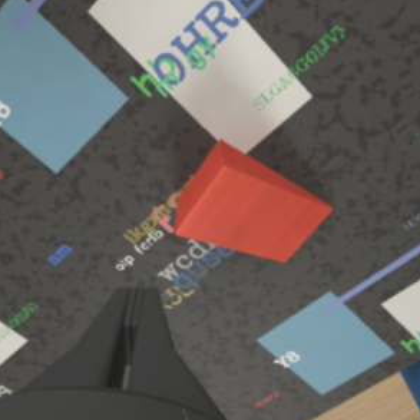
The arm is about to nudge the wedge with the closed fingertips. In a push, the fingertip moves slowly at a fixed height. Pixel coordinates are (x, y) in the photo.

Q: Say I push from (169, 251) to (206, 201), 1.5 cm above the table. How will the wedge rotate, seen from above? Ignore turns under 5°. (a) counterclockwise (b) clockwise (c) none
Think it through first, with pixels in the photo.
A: In the photo, it goes mostly up.
The center of mass is at (240, 204).
The push's line passes left of the center of mass.
Pushing up, left of the center of mass, turns it clockwise.
Answer: b
